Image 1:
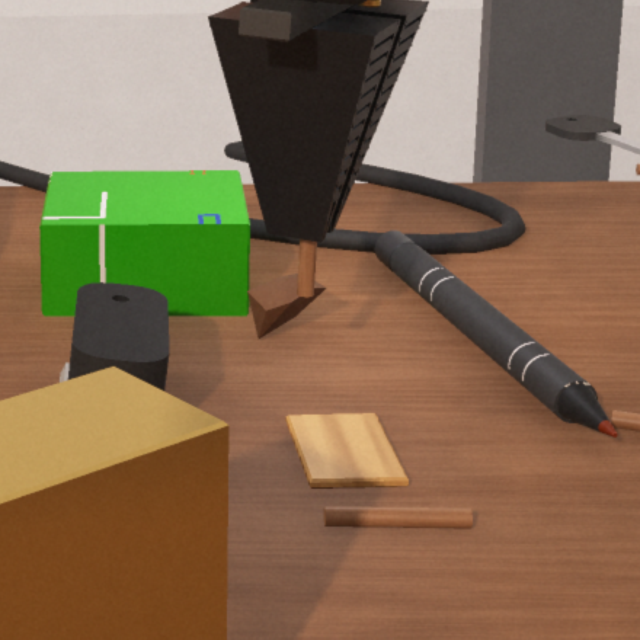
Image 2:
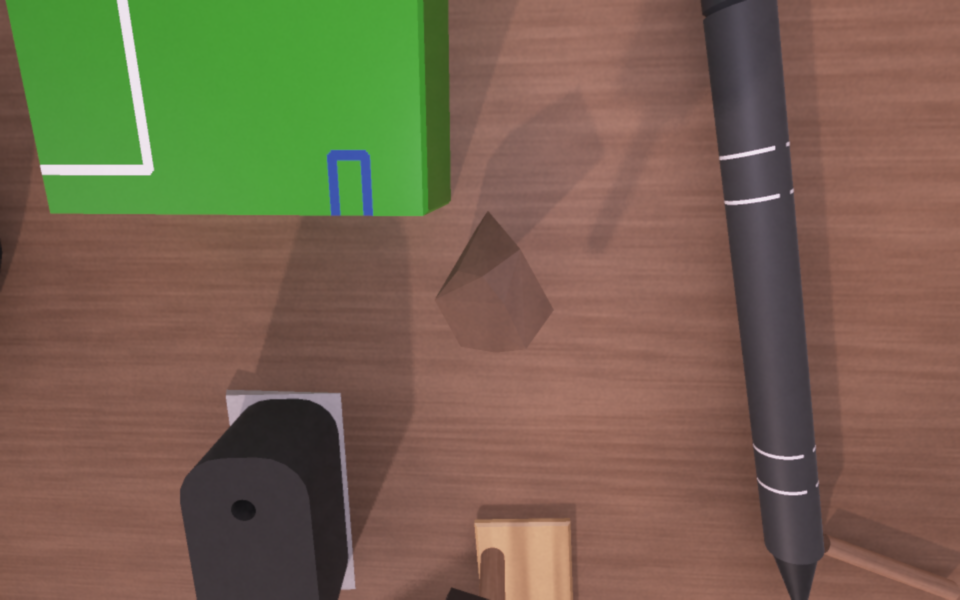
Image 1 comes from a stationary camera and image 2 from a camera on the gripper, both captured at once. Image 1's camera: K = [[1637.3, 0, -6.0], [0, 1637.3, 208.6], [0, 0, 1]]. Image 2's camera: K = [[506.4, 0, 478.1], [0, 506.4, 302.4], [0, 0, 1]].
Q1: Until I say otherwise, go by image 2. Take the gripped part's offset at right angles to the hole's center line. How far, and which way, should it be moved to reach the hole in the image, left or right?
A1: 43 mm left

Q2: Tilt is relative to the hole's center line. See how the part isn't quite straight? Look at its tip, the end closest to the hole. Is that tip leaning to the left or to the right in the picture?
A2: Right
